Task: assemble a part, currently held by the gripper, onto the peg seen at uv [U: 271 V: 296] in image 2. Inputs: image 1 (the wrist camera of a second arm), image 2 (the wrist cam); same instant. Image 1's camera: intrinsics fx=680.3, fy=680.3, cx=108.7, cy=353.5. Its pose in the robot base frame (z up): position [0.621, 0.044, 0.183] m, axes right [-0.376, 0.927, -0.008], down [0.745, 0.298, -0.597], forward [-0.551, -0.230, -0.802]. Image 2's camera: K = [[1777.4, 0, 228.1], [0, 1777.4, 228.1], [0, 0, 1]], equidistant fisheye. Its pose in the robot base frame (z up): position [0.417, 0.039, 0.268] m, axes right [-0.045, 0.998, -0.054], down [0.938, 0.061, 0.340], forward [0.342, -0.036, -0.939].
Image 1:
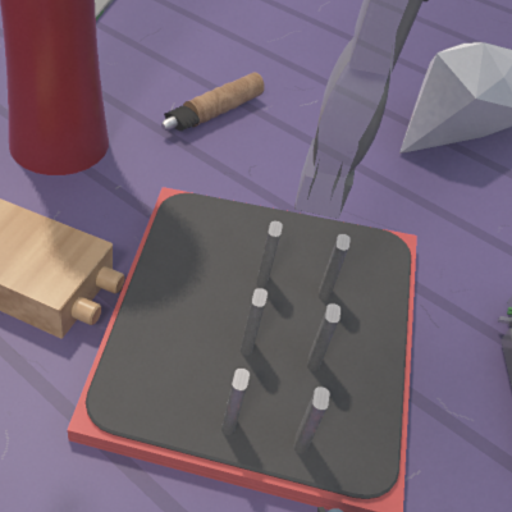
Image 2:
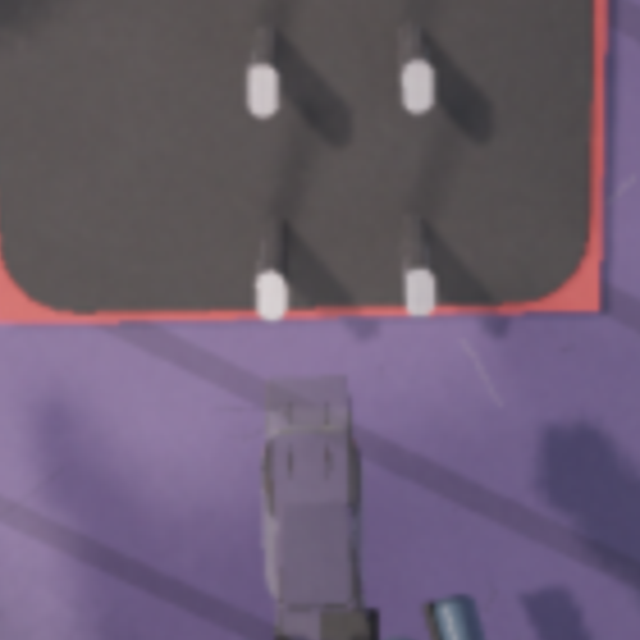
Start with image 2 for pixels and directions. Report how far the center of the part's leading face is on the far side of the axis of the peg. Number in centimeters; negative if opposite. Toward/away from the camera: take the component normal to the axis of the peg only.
-0.8
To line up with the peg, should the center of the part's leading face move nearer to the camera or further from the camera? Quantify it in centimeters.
Further, 0.8 cm
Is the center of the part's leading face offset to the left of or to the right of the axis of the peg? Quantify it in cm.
Right, 0.5 cm
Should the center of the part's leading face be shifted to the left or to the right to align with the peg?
Left
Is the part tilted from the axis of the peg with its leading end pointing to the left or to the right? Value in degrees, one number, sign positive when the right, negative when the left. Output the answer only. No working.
-2
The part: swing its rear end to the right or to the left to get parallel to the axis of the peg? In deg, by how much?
Left, 2°
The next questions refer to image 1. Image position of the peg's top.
(241, 379)
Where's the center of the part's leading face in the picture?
(319, 195)
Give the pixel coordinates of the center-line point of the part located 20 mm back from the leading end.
(350, 110)
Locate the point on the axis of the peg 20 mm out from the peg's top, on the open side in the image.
(253, 332)
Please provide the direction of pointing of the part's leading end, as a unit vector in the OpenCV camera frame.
[-0.03, 0.59, 0.81]
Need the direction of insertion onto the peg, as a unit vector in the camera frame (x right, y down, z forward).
[0.01, 0.60, 0.80]
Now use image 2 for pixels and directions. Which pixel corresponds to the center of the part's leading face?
(307, 425)
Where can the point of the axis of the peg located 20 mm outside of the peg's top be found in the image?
(266, 352)
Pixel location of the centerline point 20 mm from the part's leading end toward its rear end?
(312, 512)
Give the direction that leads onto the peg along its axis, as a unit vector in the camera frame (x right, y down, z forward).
[0.05, -0.34, 0.94]
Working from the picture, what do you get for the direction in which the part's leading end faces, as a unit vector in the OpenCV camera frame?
[0.01, -0.34, 0.94]
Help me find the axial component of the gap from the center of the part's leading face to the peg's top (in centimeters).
5.8 cm
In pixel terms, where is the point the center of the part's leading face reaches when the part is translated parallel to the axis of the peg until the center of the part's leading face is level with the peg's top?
(312, 243)
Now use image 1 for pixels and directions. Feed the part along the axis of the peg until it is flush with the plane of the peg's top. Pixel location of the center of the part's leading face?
(268, 361)
